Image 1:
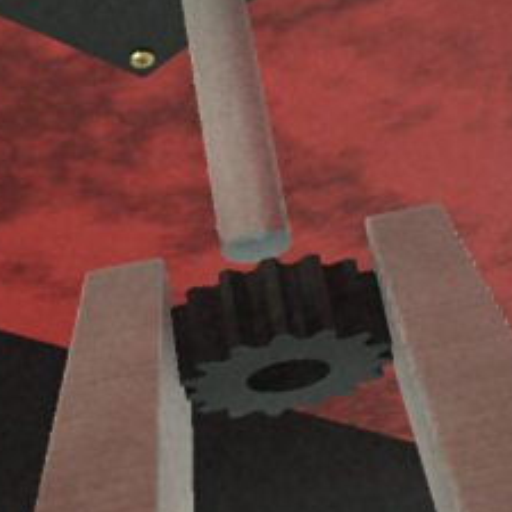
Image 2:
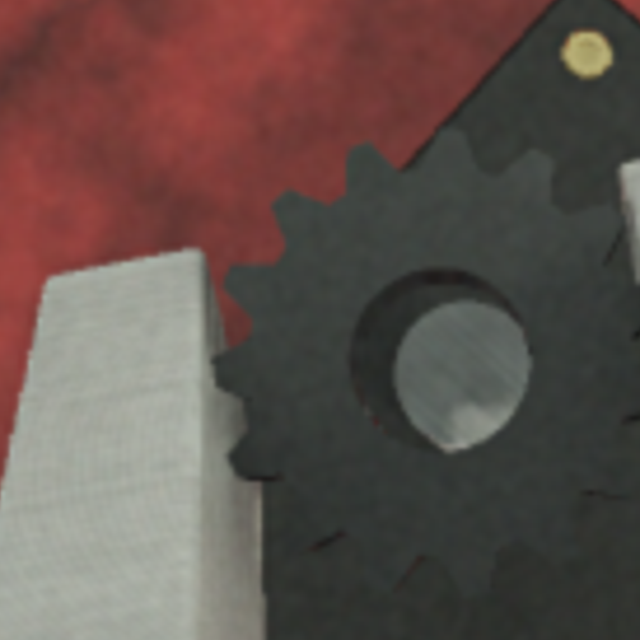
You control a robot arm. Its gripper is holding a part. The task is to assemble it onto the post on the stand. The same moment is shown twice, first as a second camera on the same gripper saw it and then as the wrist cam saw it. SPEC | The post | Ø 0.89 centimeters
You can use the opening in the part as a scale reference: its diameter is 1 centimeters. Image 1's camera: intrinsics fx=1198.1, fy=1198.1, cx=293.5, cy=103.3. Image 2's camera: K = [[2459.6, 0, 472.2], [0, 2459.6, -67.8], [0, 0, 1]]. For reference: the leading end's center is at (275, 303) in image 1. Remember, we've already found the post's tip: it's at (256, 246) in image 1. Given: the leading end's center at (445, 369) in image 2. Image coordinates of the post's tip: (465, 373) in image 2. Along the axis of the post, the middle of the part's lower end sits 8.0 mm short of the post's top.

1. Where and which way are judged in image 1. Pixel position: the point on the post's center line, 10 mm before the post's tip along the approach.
(269, 321)
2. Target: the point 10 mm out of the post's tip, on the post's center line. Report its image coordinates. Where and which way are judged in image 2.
(461, 362)
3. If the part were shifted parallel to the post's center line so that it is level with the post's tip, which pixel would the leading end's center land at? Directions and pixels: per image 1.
(264, 244)
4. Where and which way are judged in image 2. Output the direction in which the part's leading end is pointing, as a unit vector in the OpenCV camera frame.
[0.02, 0.24, 0.97]
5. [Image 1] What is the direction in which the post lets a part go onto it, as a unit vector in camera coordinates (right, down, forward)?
[-0.17, -0.82, 0.54]
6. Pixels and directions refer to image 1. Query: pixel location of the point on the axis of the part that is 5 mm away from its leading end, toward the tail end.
(282, 342)
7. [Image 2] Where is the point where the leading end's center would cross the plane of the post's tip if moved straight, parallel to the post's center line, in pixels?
(449, 377)
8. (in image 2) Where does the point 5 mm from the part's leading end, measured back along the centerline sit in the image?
(442, 363)
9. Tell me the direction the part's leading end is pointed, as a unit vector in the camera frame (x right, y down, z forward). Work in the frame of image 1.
[-0.17, -0.82, 0.54]
